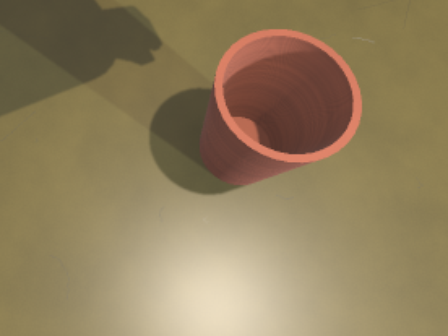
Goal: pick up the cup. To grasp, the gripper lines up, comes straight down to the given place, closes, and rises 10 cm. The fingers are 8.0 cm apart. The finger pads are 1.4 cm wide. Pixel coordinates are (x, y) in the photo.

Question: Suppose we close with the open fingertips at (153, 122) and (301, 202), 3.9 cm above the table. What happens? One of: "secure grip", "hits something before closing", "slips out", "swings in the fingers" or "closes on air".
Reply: slips out
